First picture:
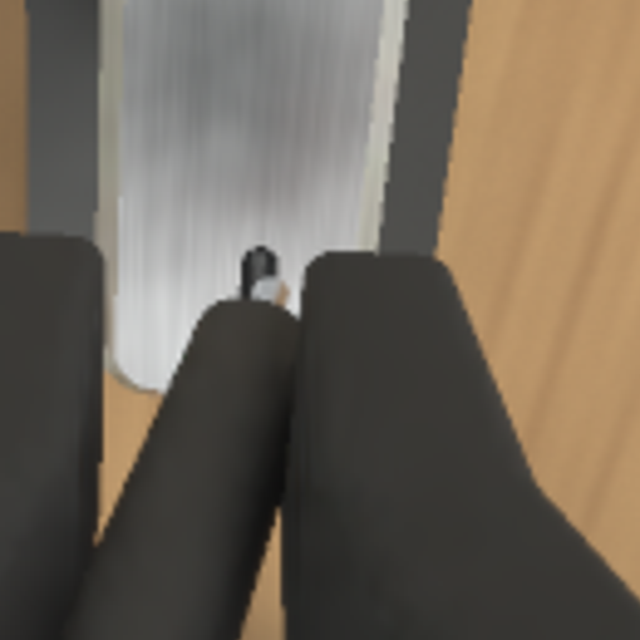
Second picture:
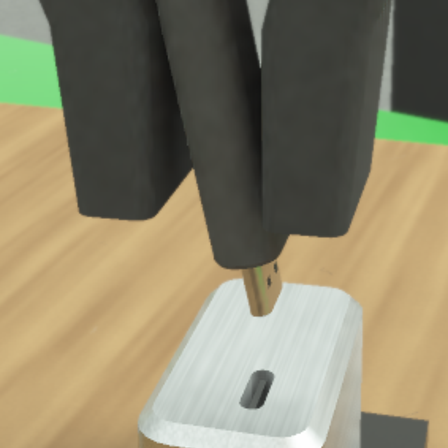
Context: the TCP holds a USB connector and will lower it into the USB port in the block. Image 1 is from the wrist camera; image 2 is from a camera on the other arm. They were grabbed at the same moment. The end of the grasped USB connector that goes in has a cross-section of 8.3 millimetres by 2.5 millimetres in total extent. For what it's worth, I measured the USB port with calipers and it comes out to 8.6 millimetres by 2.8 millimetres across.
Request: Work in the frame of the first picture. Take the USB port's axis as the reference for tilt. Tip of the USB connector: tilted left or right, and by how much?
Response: Right by 11°

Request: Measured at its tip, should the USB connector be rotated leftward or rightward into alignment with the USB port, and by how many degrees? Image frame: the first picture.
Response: Leftward, 11°

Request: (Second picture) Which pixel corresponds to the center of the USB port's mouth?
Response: [257, 389]

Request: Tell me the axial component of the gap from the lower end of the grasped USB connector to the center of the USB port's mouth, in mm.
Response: 9.7

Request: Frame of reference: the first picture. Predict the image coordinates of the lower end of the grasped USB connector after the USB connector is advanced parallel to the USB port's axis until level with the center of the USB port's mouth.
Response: [268, 262]

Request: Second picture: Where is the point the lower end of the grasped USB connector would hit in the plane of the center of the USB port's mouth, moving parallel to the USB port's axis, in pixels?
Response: [268, 376]

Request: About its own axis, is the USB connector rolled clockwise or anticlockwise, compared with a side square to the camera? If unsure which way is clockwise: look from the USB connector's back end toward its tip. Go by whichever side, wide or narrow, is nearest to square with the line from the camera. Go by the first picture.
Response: anticlockwise

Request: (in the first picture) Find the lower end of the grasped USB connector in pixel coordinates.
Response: [269, 328]

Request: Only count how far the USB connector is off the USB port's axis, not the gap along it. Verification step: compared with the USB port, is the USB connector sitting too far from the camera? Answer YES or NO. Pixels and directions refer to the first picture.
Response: NO

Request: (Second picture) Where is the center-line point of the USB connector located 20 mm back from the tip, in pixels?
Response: [231, 137]

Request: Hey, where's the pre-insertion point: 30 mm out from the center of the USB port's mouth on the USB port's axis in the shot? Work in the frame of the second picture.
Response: [254, 142]

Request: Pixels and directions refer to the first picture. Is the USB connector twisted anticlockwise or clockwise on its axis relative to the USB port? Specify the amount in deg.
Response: 0°

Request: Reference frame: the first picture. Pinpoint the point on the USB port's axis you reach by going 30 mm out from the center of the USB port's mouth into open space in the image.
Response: [258, 543]

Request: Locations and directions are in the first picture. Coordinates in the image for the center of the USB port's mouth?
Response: [257, 297]

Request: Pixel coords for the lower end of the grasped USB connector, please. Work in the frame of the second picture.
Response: [267, 301]

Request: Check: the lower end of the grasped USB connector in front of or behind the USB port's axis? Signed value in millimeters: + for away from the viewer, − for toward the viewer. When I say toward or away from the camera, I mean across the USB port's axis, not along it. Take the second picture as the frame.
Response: +2.8

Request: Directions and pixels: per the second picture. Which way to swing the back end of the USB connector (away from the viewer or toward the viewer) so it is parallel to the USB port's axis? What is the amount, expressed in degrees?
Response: 2° toward

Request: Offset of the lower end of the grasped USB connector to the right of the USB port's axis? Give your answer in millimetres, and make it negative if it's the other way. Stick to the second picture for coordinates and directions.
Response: +1.3

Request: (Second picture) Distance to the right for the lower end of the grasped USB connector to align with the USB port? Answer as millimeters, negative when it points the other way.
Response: -1.3
